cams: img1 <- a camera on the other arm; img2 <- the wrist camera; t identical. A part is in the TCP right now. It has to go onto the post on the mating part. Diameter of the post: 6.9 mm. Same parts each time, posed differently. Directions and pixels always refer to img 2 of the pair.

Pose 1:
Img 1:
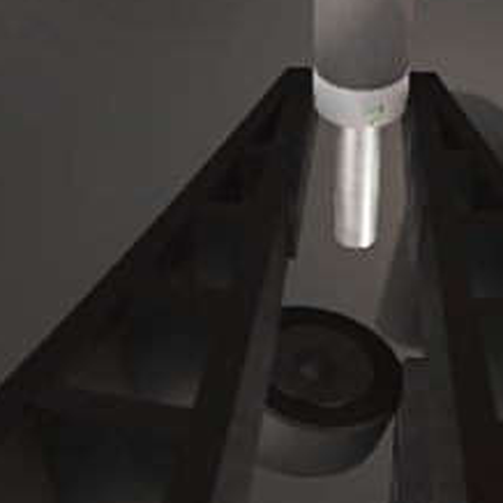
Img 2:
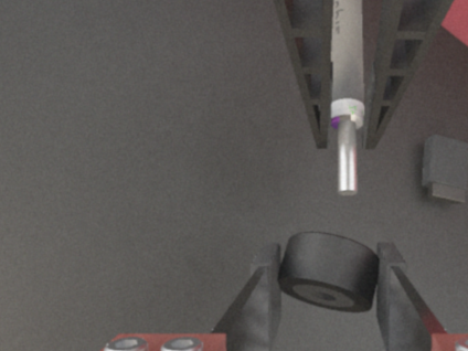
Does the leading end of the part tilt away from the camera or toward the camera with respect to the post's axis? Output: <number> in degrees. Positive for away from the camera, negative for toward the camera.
9
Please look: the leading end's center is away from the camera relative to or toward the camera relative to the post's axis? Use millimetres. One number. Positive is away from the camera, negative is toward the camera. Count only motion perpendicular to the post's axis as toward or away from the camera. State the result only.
-11
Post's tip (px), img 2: (347, 192)
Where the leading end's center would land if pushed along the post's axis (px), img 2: (334, 182)

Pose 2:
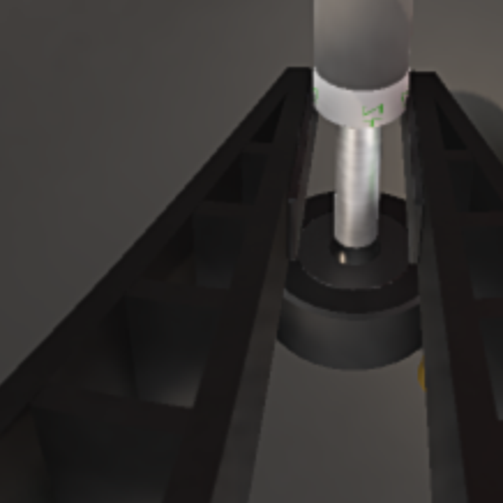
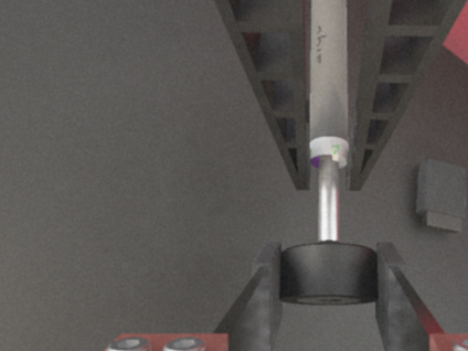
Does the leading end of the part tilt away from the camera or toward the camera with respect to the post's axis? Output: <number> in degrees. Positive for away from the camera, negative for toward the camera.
0
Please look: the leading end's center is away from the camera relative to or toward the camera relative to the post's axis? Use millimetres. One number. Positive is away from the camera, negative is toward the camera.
0
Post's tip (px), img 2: (328, 241)
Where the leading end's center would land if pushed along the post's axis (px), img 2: (328, 241)

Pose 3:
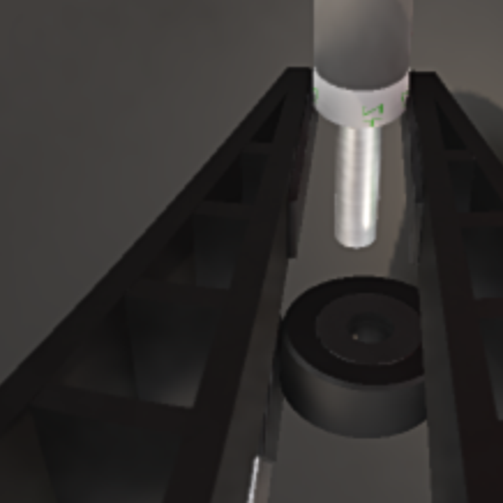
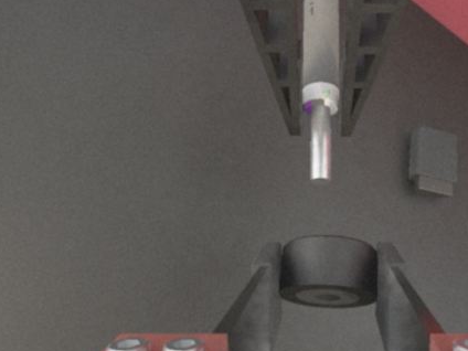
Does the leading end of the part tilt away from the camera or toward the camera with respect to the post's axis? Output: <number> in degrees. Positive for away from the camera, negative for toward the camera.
7
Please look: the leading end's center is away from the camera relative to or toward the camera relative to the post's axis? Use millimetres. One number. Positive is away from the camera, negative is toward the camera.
-1
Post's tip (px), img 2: (320, 180)
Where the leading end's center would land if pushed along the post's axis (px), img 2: (330, 179)

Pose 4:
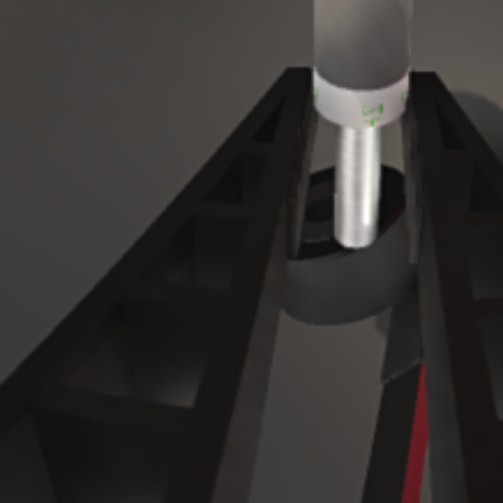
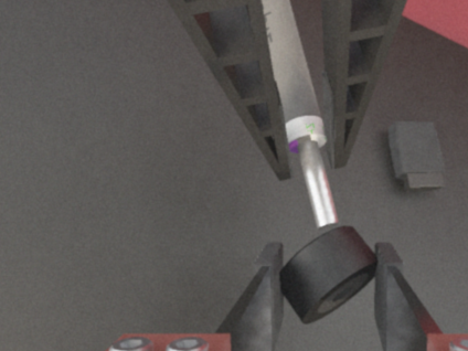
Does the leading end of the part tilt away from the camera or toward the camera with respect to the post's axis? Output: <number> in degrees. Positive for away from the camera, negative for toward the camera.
8
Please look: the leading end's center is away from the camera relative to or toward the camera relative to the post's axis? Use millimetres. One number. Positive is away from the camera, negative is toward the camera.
12
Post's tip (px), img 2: (328, 226)
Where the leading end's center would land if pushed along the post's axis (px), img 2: (311, 238)

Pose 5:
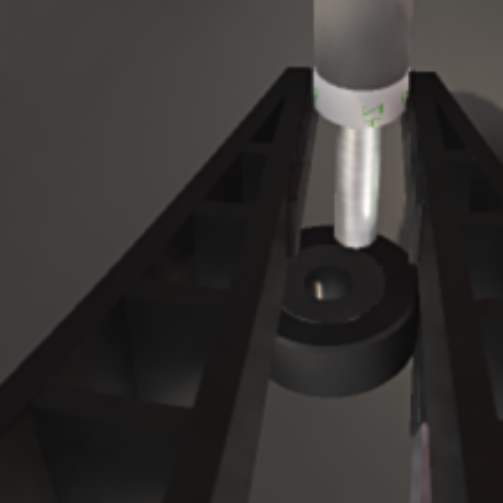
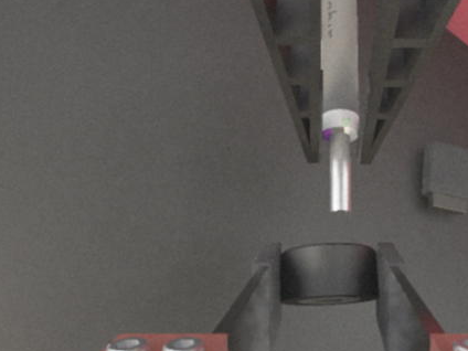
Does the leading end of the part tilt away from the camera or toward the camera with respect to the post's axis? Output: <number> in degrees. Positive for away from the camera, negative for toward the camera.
0
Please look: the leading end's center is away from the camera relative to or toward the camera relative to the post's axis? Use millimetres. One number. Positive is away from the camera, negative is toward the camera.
0
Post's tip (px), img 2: (340, 212)
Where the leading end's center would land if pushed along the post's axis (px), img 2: (327, 212)

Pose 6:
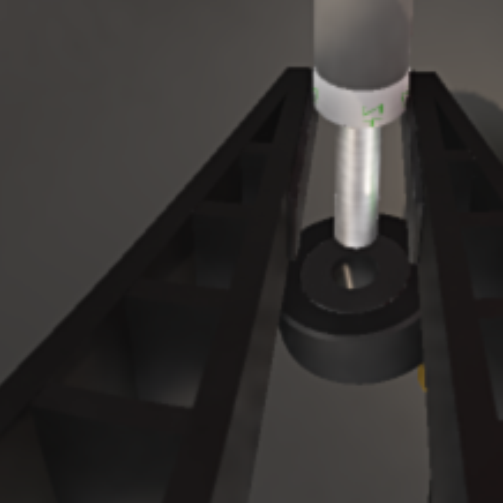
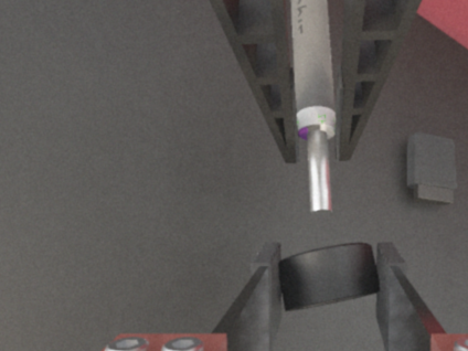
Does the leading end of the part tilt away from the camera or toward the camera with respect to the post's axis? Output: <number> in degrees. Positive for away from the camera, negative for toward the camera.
-2
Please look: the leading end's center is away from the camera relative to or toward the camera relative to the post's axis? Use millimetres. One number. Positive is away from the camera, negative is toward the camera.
3
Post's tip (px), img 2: (321, 212)
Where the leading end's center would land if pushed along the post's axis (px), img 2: (321, 214)
